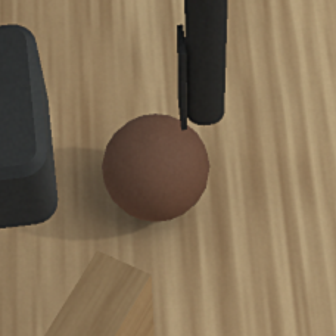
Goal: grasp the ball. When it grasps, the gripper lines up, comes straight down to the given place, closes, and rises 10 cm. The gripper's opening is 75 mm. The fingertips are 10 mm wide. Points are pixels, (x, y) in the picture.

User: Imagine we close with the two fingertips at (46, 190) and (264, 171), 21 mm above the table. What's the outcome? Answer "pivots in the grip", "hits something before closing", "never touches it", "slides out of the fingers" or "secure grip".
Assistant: secure grip
